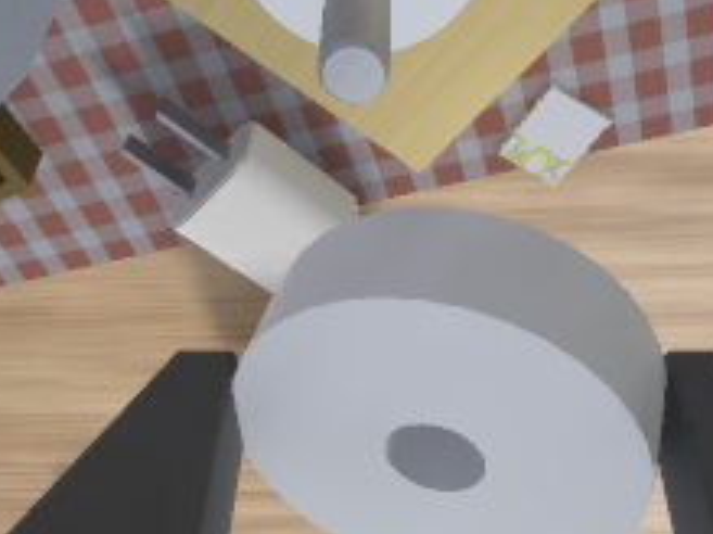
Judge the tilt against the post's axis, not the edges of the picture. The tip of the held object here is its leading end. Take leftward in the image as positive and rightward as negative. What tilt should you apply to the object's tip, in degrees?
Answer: 15°
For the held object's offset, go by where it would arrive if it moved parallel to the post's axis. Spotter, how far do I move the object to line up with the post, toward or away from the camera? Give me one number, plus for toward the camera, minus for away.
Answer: +7.8 mm
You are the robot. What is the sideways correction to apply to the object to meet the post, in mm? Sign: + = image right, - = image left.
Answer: -13.8 mm
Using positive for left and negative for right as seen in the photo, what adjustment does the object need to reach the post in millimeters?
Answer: +13.8 mm
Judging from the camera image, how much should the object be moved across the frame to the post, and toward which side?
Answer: 13.8 mm toward the left
